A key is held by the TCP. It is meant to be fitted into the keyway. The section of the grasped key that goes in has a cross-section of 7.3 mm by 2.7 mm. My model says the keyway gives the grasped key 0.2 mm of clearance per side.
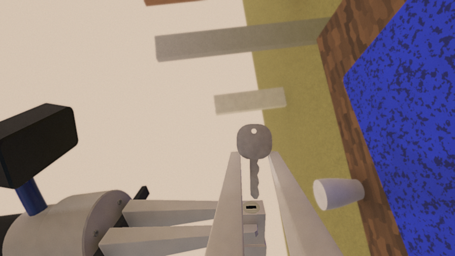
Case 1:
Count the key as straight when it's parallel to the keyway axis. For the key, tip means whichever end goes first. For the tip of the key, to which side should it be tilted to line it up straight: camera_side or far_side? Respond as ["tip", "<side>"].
["tip", "far_side"]

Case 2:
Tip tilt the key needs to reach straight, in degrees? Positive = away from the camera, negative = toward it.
+26.4°

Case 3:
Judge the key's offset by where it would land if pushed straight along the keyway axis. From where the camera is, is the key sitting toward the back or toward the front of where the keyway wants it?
front

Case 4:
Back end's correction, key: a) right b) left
a

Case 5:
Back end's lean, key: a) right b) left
b

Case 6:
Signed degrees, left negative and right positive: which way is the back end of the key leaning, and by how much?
-2.4°

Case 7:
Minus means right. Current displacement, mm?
-3.1 mm

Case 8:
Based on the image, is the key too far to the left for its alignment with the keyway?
No

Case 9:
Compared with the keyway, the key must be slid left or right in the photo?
Left
